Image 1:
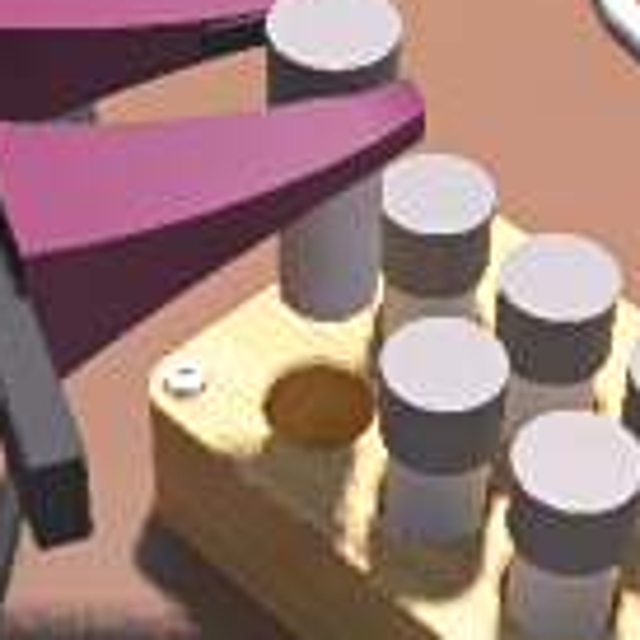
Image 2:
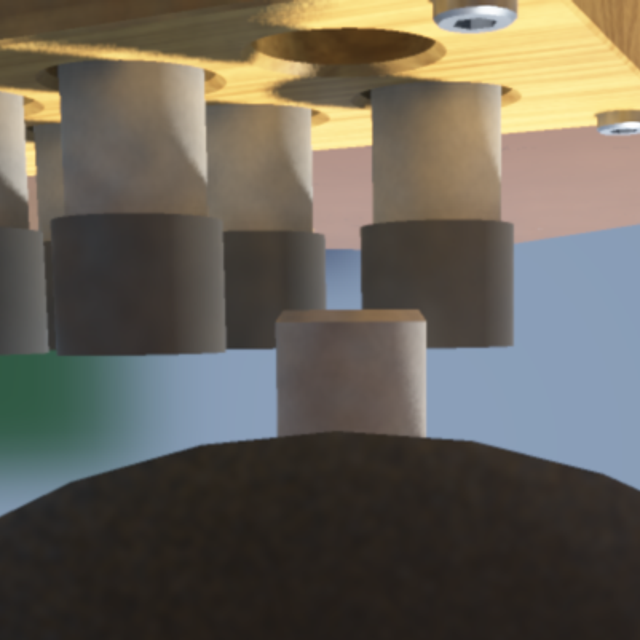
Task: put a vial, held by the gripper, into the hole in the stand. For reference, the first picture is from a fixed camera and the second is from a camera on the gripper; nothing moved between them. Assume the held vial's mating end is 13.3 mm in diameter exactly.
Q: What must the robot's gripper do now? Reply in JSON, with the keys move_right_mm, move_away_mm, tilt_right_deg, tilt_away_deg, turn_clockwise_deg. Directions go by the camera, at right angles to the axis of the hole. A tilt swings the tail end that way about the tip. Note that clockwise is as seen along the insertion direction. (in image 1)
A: {"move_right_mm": -0.8, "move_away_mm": -0.6, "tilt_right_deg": 0, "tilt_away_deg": 0, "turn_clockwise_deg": 0}
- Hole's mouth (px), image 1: (319, 402)
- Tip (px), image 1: (327, 290)
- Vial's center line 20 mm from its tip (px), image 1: (330, 179)
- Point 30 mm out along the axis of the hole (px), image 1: (321, 247)
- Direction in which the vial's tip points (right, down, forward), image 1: [0.00, 0.72, 0.69]
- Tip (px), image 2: (350, 310)
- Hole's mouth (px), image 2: (343, 54)
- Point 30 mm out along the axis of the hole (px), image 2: (349, 406)
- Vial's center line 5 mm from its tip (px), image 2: (351, 367)
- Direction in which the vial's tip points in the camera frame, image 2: [-0.01, -0.99, -0.12]
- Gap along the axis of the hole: 21.6 mm
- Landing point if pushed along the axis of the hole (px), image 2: (346, 57)
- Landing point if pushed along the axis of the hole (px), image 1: (325, 399)
